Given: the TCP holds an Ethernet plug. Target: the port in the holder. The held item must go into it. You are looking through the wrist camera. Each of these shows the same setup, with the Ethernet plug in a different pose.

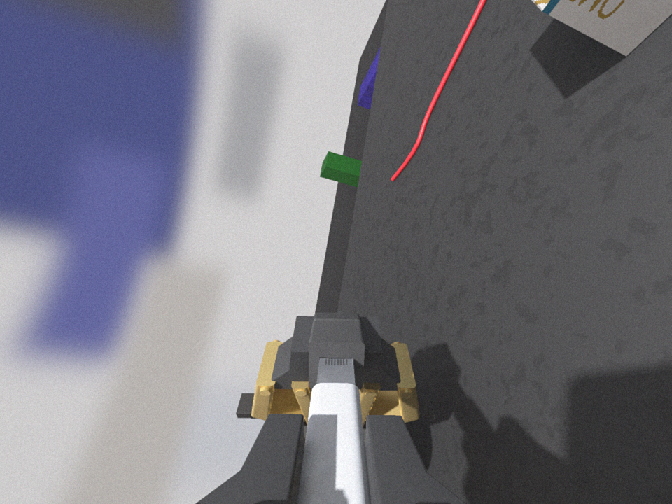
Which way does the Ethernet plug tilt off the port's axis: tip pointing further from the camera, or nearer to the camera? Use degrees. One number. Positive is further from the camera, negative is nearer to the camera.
0.0
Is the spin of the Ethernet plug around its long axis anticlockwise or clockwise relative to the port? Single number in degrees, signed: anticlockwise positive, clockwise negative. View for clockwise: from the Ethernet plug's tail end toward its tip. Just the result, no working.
0.0
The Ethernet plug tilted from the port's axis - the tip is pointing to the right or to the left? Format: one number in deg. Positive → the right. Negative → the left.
0.0
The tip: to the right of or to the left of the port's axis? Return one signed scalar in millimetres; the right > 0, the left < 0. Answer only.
0.0
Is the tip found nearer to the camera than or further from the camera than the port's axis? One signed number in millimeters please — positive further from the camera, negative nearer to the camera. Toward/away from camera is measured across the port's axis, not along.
0.0
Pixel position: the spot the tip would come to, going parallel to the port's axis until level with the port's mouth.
(336,366)
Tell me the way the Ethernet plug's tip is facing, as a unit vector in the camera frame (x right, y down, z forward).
[0.00, -0.23, 0.97]
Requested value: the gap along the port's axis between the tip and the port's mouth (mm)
0.1 mm

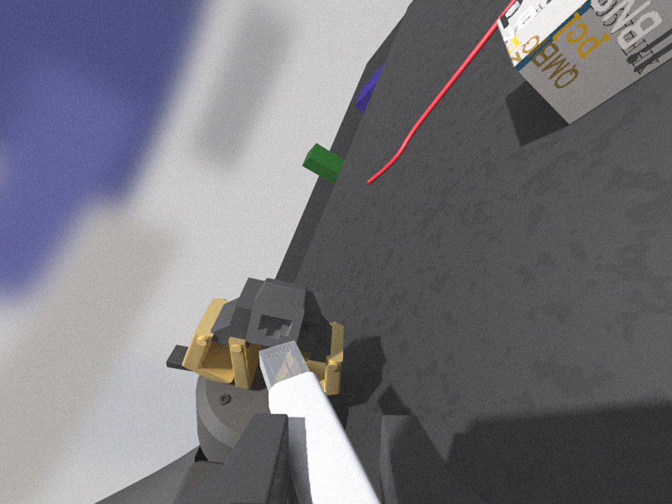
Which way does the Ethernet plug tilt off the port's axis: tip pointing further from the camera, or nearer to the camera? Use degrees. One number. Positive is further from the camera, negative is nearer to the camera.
-6.6
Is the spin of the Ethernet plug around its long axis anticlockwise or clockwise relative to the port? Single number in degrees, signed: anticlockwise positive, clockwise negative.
14.2
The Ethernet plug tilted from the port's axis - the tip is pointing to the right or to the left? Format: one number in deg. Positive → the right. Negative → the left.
-26.9
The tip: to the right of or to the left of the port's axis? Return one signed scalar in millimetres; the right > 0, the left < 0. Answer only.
3.3
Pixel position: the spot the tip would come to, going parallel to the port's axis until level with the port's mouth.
(283,327)
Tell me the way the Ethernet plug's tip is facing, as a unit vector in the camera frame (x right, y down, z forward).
[-0.46, -0.43, 0.77]
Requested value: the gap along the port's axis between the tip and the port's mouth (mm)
16.3 mm

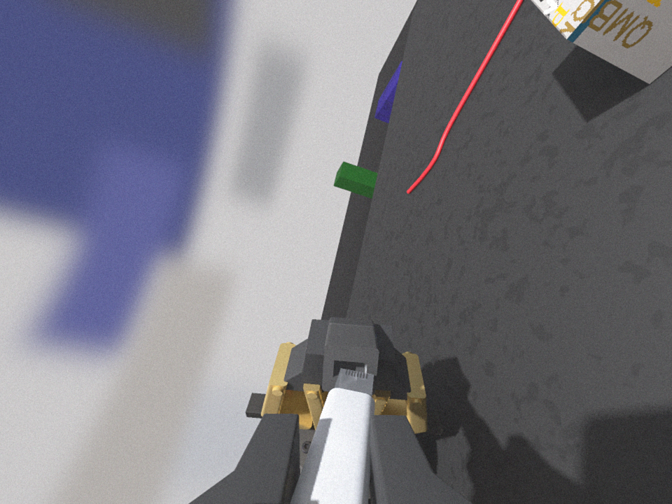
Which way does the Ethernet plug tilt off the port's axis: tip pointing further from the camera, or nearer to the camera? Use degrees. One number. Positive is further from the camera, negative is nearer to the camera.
5.8
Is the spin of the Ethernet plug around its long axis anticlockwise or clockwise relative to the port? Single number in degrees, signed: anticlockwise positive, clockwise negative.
-1.9
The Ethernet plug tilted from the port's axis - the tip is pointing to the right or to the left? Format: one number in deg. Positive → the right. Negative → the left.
7.2
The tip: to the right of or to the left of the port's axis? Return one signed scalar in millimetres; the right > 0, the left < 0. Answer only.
2.2
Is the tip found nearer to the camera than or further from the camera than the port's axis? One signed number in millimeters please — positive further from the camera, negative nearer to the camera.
1.7
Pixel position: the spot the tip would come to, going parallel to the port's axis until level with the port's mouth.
(356,374)
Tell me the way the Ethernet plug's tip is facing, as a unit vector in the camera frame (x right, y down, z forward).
[0.17, -0.09, 0.98]
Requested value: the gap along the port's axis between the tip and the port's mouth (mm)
2.9 mm

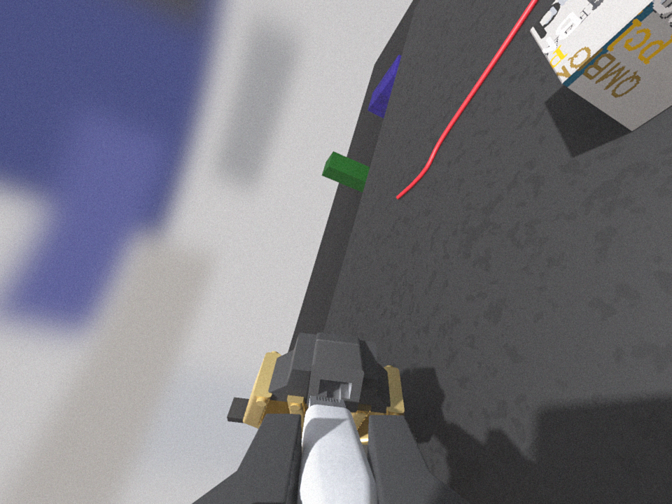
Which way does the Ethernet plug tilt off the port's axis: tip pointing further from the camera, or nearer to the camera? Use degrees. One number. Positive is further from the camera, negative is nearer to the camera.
23.8
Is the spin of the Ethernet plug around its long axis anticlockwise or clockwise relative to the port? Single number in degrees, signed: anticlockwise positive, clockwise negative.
-1.2
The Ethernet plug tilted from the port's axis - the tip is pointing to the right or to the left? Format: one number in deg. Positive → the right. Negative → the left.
-4.3
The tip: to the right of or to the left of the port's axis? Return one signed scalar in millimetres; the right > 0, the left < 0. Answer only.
-3.1
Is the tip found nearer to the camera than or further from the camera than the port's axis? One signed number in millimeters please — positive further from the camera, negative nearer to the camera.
1.3
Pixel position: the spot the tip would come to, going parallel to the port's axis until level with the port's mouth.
(326,391)
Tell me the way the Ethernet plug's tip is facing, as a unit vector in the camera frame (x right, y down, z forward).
[-0.09, 0.18, 0.98]
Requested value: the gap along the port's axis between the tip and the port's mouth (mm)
7.6 mm

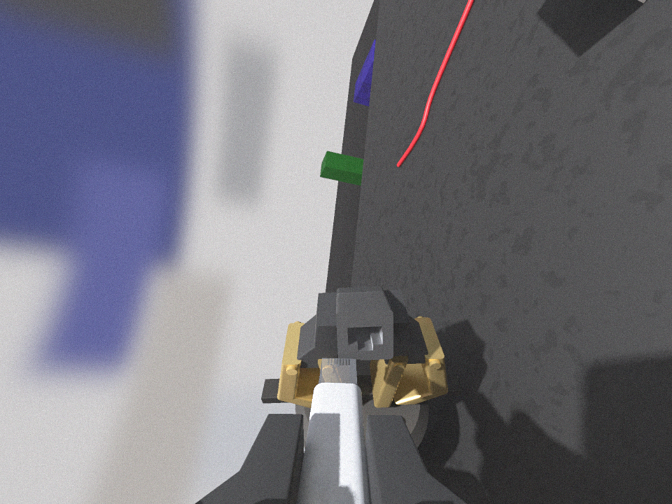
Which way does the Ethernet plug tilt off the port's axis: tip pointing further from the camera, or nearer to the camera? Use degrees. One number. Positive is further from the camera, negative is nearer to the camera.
0.0
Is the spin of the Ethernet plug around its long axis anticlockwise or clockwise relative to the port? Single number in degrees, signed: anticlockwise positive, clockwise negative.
-3.5
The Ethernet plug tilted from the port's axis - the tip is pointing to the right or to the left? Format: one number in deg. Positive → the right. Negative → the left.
1.2
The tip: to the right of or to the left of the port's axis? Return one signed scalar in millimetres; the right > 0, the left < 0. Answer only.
-9.8
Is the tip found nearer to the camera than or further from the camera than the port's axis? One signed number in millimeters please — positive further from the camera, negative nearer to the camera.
10.5
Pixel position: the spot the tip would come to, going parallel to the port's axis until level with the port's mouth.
(338,364)
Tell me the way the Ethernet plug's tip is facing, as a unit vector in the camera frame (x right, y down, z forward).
[0.02, -0.23, 0.97]
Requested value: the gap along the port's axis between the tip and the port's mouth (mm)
0.9 mm

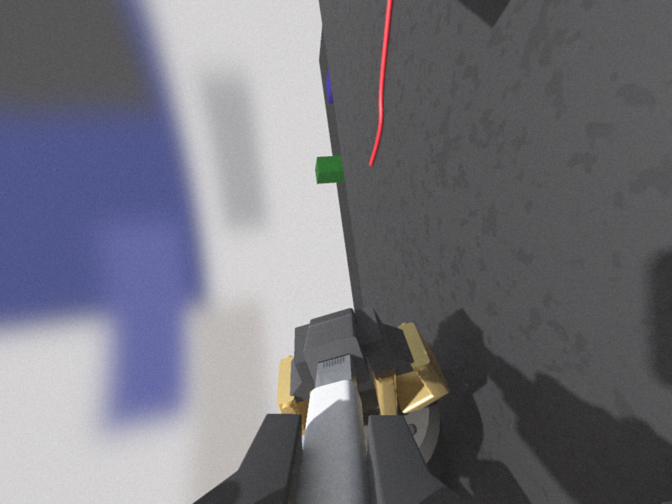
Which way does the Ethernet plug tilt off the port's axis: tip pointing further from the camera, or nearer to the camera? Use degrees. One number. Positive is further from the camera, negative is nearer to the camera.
0.0
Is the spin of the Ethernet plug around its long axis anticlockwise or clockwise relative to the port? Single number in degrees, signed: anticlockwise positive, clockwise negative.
0.0
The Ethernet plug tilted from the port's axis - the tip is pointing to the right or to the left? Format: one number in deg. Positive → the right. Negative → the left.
0.1
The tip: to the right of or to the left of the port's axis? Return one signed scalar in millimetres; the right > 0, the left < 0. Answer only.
0.0
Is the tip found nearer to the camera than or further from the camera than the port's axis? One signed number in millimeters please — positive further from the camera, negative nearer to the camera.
0.1
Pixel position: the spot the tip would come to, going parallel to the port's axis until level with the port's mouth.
(336,366)
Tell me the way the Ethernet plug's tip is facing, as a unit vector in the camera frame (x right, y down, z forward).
[0.00, -0.23, 0.97]
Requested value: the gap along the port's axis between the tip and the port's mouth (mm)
0.2 mm

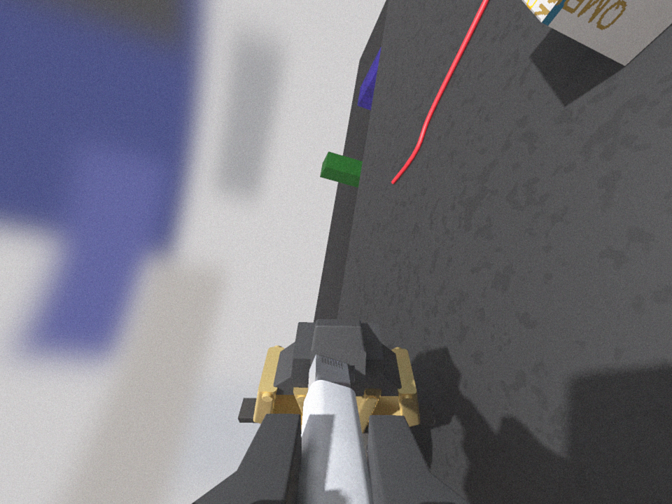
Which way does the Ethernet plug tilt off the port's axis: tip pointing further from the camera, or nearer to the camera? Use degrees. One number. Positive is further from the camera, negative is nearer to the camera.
0.1
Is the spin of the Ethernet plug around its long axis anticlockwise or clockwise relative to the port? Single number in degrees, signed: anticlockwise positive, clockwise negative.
-20.5
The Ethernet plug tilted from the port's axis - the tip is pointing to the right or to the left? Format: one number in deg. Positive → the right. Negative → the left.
-3.9
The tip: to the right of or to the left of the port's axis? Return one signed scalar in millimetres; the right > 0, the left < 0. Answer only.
-3.5
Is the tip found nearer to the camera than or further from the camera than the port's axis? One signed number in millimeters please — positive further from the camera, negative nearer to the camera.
-3.1
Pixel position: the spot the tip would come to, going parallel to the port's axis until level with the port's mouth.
(328,365)
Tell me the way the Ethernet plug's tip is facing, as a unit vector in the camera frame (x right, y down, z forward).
[-0.07, -0.23, 0.97]
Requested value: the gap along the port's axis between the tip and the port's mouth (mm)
0.6 mm
